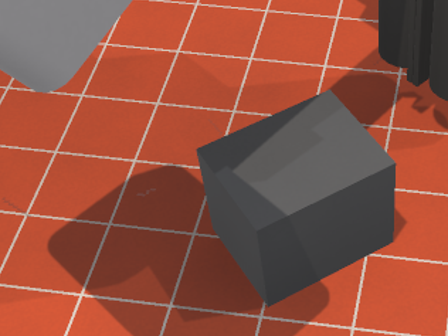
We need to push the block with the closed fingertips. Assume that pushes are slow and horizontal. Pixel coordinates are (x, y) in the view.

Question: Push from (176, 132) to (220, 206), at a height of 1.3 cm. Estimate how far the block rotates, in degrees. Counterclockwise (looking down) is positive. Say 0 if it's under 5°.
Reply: 45

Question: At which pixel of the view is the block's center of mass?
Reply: (299, 197)
